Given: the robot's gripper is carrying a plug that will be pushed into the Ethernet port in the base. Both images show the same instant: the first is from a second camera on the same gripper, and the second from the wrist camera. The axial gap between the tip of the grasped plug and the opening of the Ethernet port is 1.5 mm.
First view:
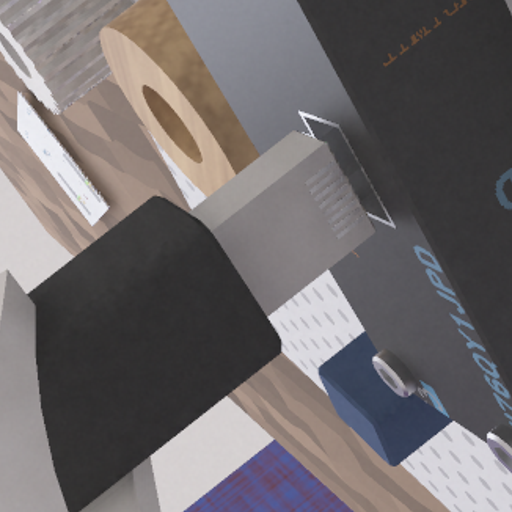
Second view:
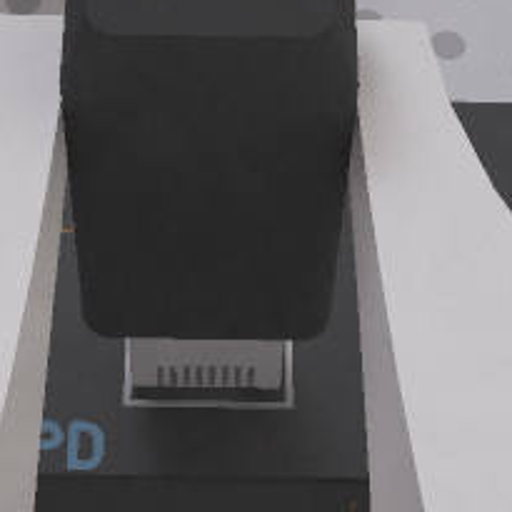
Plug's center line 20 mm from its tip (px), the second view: x=207, y=221
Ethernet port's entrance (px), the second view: x=208, y=358
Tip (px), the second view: x=206, y=349
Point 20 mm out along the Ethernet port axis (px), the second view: x=211, y=233
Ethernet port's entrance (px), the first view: x=347, y=168
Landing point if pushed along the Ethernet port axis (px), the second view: x=206, y=358
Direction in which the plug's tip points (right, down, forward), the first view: [0.79, -0.61, 0.03]

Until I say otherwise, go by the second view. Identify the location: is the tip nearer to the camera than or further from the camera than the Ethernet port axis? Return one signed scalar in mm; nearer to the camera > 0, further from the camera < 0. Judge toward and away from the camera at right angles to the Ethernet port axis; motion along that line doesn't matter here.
-0.1

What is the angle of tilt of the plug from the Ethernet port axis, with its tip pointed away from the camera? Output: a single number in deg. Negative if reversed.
0
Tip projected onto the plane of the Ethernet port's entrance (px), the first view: x=347, y=170
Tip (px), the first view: x=336, y=179
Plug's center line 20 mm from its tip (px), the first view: x=182, y=299
